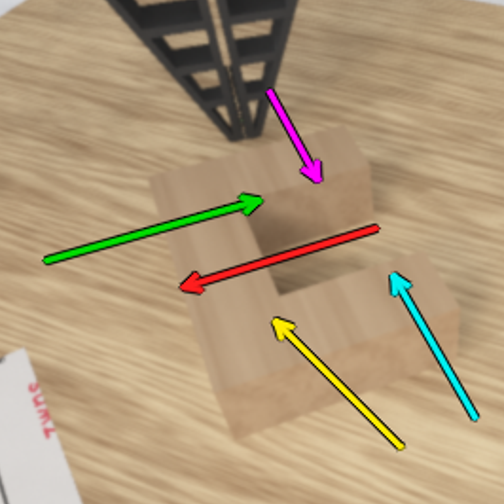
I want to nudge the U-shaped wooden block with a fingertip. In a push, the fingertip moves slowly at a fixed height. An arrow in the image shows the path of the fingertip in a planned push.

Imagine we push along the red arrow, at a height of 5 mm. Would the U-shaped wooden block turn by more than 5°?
Yes

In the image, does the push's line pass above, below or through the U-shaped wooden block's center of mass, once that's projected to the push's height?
Above it

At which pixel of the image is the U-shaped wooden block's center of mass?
[279, 269]

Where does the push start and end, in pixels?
From [376, 228] to [183, 287]
